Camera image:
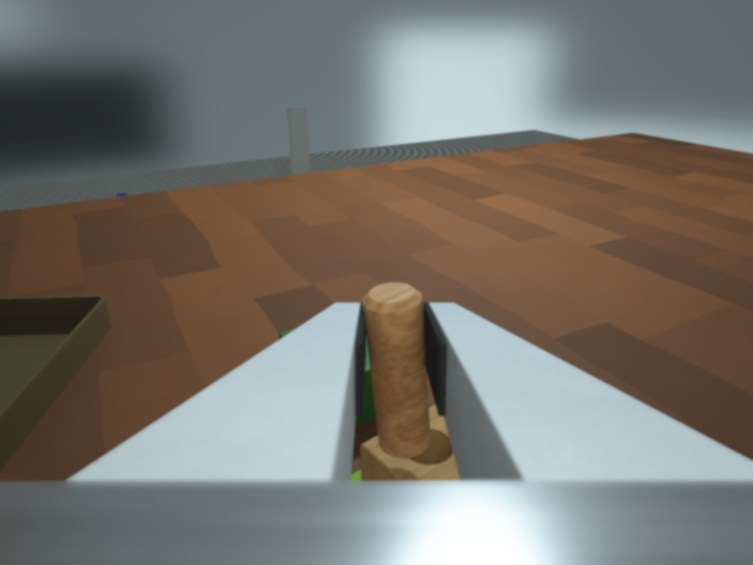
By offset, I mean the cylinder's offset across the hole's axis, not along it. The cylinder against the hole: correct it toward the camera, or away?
away
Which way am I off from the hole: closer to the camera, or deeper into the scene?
Closer to the camera.
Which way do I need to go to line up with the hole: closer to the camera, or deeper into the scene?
Deeper into the scene.
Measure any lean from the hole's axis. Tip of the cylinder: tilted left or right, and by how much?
Right by 5.2°
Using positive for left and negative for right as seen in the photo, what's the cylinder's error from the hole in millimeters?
+6.6 mm
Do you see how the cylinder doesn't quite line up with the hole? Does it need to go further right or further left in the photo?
It needs to go further right.
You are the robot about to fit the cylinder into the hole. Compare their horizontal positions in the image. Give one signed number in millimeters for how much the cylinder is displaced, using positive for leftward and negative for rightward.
+6.6 mm
